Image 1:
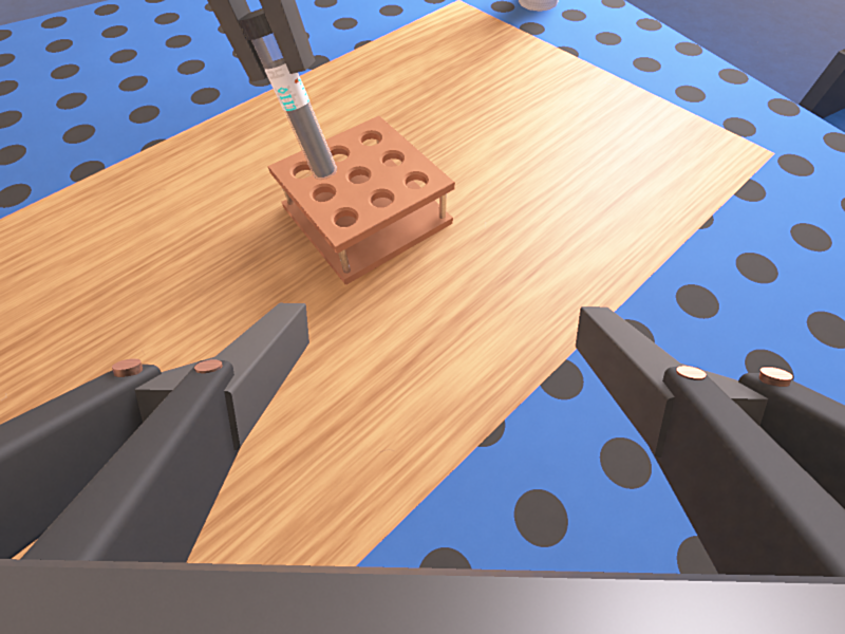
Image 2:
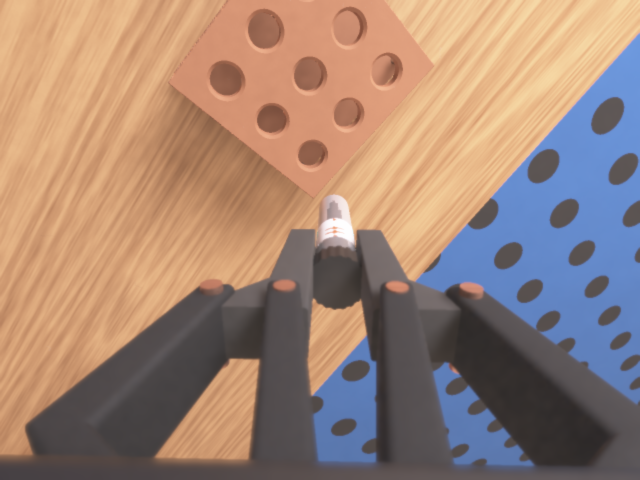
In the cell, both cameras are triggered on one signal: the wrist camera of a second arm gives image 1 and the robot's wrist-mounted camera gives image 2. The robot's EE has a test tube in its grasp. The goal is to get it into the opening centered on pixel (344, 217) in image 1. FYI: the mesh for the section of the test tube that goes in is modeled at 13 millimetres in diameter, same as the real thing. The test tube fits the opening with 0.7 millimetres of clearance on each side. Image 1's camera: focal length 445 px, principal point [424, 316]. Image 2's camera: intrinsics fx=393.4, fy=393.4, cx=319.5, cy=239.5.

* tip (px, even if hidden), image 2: [333, 208]
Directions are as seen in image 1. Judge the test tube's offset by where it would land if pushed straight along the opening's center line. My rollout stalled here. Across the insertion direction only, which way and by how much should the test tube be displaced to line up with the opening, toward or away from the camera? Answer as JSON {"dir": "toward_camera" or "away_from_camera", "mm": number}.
{"dir": "away_from_camera", "mm": 9.5}
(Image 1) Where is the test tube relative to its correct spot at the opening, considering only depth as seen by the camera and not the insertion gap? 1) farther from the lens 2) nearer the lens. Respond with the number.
2
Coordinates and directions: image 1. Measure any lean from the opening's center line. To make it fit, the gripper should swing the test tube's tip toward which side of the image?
Left
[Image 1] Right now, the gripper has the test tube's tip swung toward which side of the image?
Right
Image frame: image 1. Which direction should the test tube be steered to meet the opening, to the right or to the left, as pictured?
It should be steered to the right.
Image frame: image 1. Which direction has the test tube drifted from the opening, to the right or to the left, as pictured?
It has drifted to the left.
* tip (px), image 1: [326, 173]
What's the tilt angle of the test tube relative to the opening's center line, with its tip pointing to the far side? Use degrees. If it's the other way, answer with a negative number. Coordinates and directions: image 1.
-15
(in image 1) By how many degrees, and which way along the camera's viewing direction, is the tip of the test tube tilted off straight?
15° toward the camera
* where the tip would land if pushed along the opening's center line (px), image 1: [340, 229]
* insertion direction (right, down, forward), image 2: [-0.24, -0.48, 0.84]
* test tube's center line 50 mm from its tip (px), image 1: [283, 74]
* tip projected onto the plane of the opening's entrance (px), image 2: [312, 175]
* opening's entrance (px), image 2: [312, 156]
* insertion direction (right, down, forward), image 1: [0.01, 0.52, 0.85]
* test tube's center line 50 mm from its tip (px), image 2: [335, 249]
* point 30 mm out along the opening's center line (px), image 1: [336, 179]
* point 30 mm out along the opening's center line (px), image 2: [326, 175]
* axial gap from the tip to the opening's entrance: 43.0 mm
